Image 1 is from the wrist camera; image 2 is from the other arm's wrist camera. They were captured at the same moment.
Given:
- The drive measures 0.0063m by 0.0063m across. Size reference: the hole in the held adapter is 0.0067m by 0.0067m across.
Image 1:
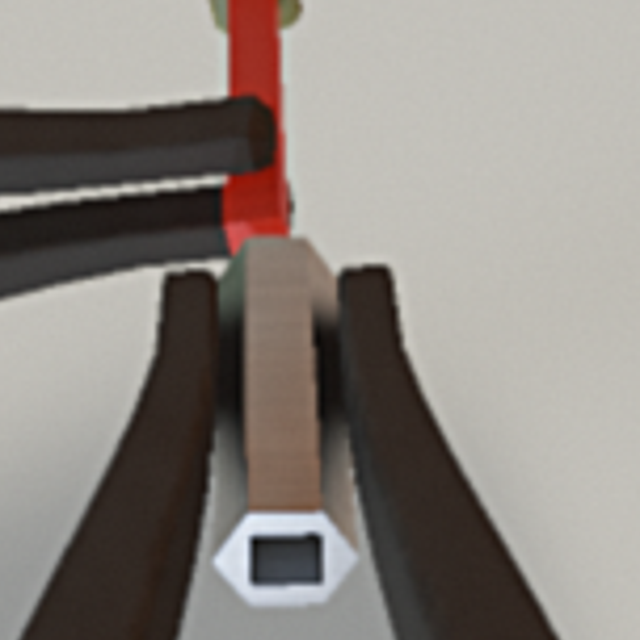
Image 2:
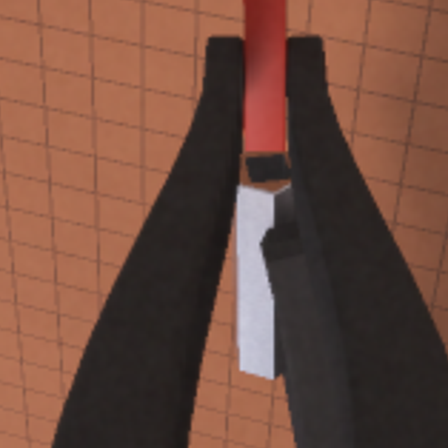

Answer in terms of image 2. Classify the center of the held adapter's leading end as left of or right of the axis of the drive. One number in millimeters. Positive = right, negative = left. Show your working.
Leading end at [267, 168], drive at [265, 139]
Gap along the axis ≈ 7.4 mm
Pushed straight on, it lands at [267, 131]
Its miss has a component of 2.6 px right
Scale that way ≈ 6.3 px/mm
Offset = 2.6 / 6.3 = 0.4 mm
Answer: 0.4
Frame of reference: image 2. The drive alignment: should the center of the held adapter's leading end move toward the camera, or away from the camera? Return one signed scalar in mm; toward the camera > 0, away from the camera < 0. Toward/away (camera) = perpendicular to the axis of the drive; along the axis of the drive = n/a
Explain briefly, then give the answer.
Image 2: leading end at [267, 168], drive at [265, 139]
Image 1: leading end at [276, 277], drive at [258, 243]
Let g be the gap along the axis, d the offset away from image 2's camera, and s the offset to the right in image 2
s ≈ 0.4 mm
In image 2 it looks 4.7 mm out along the axis: 0.8 g - 0.61 d = 4.7
In image 1 it looks 1.9 mm across the axis (right is positive): 0.98 d - 0.17 s = 1.9
Solving: g = 7.4 mm, d = 2.0 mm
Answer: 2.0
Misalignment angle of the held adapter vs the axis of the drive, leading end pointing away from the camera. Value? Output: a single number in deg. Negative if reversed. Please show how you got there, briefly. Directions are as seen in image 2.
Leading end at [267, 168]
30 mm back along its center line: [267, 302]
If it were straight, that would be at [267, 302]
The difference has a component of 0.0 px away from the camera
At about 4.11 px/mm, that's 0.0 / 4.11 = 0.0 mm
Its rear end leans asin(0.0 / 30) = 0° that way
Answer: 0
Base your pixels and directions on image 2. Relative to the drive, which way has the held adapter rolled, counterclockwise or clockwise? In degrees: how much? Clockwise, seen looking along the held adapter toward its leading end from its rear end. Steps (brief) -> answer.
Across its leading end, its midline runs from [233, 171] to [301, 164]
Matched to the drive, that would run from [233, 168] to [302, 168]
So it's rolled about 9° clockwise
Answer: clockwise, 9°
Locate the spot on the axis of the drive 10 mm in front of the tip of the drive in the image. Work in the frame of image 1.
[259, 297]
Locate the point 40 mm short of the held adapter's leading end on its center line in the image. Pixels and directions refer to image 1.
[285, 541]
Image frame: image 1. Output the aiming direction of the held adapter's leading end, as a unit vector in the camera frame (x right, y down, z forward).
[-0.03, -0.56, 0.83]
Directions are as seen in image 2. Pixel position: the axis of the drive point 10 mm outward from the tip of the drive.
[265, 188]
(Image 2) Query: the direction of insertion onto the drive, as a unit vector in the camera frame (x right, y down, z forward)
[0.00, -0.85, -0.53]
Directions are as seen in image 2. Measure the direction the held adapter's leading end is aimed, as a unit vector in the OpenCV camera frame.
[0.00, -0.85, -0.53]
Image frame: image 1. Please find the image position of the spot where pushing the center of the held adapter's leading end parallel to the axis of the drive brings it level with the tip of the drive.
[275, 237]
